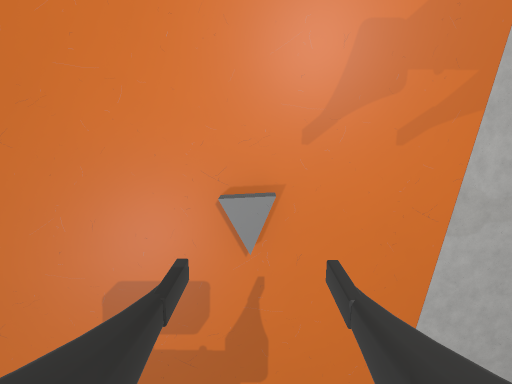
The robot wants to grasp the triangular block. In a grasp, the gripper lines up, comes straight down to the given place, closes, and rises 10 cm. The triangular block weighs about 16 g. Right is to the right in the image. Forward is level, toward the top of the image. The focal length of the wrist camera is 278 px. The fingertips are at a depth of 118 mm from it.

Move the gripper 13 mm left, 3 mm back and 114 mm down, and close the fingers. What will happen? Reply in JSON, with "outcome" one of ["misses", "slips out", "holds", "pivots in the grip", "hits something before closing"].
{"outcome": "holds"}

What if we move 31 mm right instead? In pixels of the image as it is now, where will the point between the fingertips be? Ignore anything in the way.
[330, 270]

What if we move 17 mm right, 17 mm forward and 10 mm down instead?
[296, 224]
